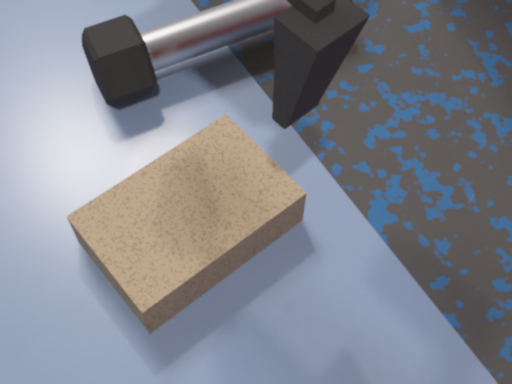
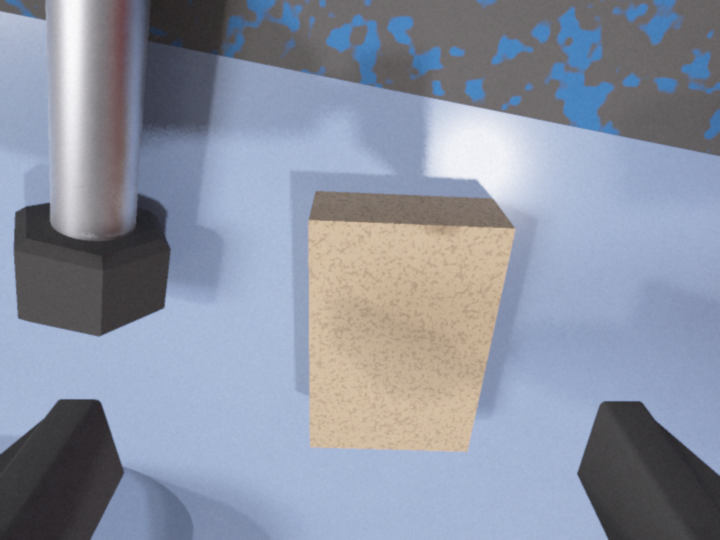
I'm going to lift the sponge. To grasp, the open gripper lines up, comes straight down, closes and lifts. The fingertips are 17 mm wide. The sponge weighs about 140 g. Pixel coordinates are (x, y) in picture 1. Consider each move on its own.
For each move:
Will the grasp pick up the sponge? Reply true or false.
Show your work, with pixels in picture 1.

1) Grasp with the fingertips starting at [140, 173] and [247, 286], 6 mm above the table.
Way in: clear.
The fingers overlap it by 22 mm from their tips.
Width at the pads: 64 mm
Once gripped, the pads press on it head-on.
Weight: about 140 g
Center of mass: [190, 218], 1 mm horizontally from the middle of where it's gripped
The pads can hold that.
Answer: true

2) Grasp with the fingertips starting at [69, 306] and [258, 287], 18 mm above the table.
Way in: clear.
The fingers overlap it by 10 mm from their tips.
They meet a corner or a slope.
That's too steep for friction to hold.
Answer: false

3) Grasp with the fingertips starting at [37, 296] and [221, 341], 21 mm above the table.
Way in: clear.
The fingers overlap it by 7 mm from their tips.
They meet a corner or a slope.
That's too steep for friction to hold.
Answer: false

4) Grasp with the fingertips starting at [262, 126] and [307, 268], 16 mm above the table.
Way in: clear.
The fingers overlap it by 12 mm from their tips.
They meet a corner or a slope.
That's too steep for friction to hold.
Answer: false

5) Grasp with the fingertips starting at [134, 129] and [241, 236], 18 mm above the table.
Way in: a finger hits the sponge at [256, 217].
Answer: false

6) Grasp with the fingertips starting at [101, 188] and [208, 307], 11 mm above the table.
Way in: clear.
The fingers overlap it by 17 mm from their tips.
Width at the pads: 64 mm
Once gripped, the pads press on it head-on.
Weight: about 140 g
Center of mass: [190, 218], 23 mm horizontally from the middle of where it's gripped
The pads can hold that.
Answer: true
